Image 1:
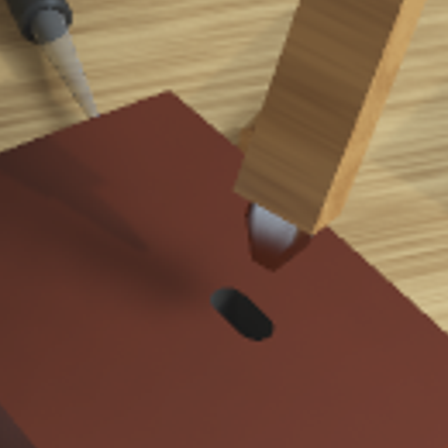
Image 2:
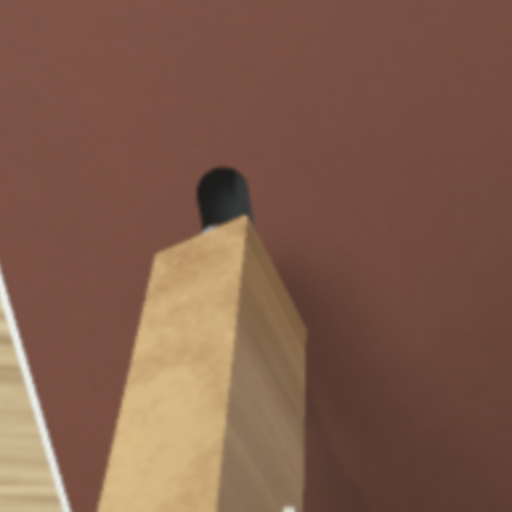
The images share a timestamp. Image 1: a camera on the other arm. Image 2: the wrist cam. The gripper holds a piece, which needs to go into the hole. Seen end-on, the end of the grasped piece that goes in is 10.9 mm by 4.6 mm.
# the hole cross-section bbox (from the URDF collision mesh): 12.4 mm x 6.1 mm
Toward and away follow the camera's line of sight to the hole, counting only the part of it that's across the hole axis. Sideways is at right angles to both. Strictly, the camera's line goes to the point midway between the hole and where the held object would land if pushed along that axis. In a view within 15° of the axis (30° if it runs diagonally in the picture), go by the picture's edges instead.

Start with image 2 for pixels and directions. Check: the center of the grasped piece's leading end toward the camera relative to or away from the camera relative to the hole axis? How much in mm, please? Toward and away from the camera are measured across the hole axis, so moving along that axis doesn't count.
1.7 mm toward
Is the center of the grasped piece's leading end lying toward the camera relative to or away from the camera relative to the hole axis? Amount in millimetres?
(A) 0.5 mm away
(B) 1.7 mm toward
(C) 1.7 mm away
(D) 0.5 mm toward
B
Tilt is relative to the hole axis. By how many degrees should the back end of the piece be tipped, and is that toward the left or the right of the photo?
14°, toward the right.
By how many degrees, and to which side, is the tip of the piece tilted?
14° to the right
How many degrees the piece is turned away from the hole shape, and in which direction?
18° counterclockwise
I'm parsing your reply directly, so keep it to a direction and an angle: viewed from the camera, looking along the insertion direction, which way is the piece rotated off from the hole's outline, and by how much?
counterclockwise 18°
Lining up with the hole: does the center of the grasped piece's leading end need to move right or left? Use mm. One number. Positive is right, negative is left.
0.3
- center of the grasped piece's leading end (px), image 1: (264, 263)
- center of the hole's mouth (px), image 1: (242, 313)
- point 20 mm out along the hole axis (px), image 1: (262, 219)
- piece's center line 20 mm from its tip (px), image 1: (307, 150)
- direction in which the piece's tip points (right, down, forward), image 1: [-0.25, 0.76, 0.60]
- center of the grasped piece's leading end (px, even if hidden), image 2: (237, 245)
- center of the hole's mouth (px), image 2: (227, 219)
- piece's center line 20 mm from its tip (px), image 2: (227, 336)
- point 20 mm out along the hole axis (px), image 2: (262, 285)
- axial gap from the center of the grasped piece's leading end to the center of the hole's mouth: 11.8 mm
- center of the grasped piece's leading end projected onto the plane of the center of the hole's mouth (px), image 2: (218, 208)
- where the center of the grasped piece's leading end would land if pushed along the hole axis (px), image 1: (251, 317)
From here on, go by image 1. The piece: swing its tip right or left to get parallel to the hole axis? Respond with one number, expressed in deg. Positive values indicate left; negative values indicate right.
-7
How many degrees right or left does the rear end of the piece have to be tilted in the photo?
7° left.
